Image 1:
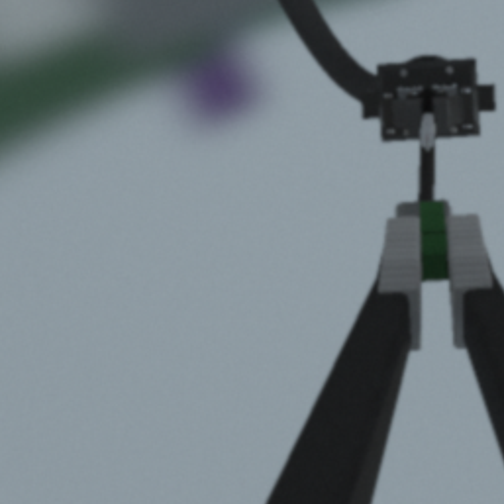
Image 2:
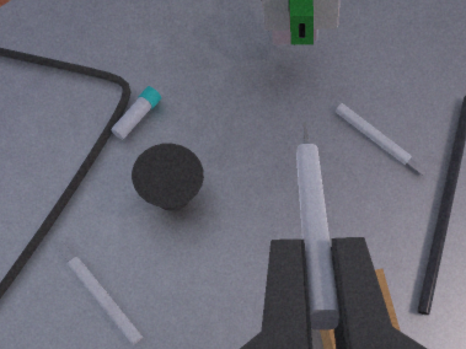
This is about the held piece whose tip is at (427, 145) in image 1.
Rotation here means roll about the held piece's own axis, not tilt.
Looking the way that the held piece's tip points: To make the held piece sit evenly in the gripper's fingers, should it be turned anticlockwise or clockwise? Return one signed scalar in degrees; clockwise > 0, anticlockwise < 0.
-1
